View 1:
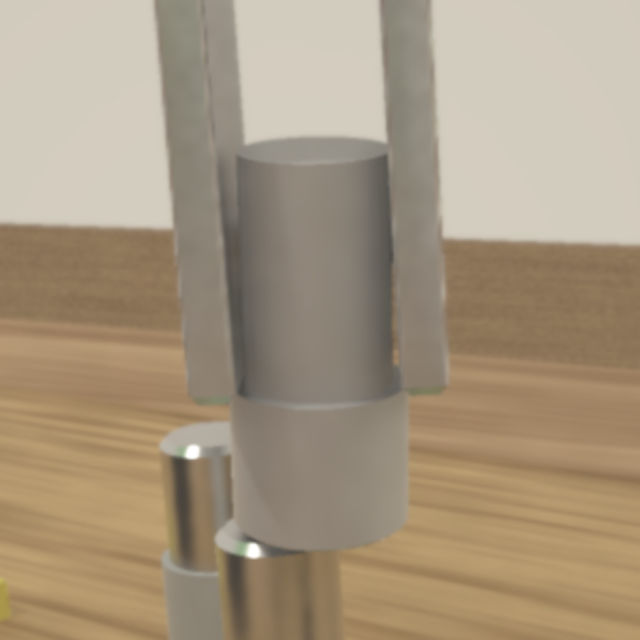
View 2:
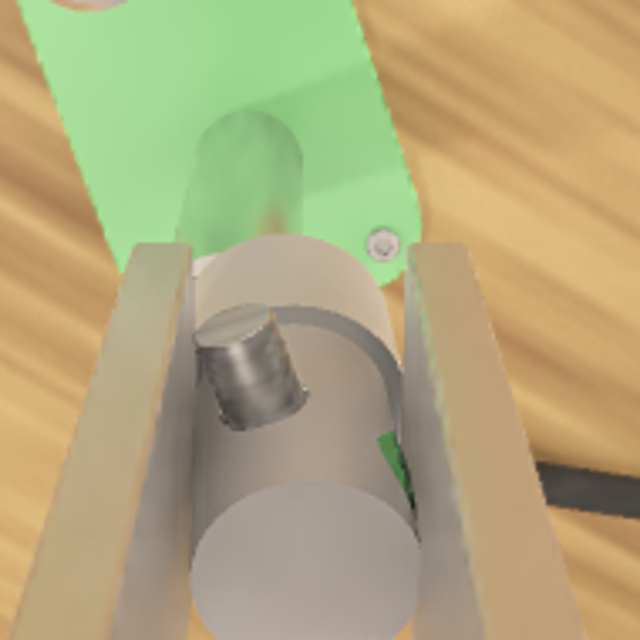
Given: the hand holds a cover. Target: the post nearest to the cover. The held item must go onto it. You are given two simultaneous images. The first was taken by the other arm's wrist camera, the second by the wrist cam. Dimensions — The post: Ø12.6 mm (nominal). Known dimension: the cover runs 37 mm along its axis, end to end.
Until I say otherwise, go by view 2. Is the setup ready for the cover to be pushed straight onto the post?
Not yet. Swing the cover's rear end 3.2 degrees to the left and 3.4 degrees nearer to the camera, pivoting on its leading end. Move the cover 4.7 mm to the left. Then guide it straight on.
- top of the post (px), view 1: (275, 525)
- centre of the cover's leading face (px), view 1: (321, 515)
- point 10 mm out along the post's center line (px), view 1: (268, 431)
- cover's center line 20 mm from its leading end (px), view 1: (317, 326)
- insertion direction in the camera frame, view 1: [0.07, 0.97, 0.23]
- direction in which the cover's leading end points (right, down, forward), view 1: [0.03, 0.95, 0.30]
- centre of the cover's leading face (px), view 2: (283, 330)
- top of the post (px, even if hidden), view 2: (228, 326)
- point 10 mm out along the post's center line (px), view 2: (222, 373)
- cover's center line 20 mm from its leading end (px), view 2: (294, 446)
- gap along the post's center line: 0.9 mm
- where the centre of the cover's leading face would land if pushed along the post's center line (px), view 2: (283, 326)
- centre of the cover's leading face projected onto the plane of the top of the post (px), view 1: (321, 523)
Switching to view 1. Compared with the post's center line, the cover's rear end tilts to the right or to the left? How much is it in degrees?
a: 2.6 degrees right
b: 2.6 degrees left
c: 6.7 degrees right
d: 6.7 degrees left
a
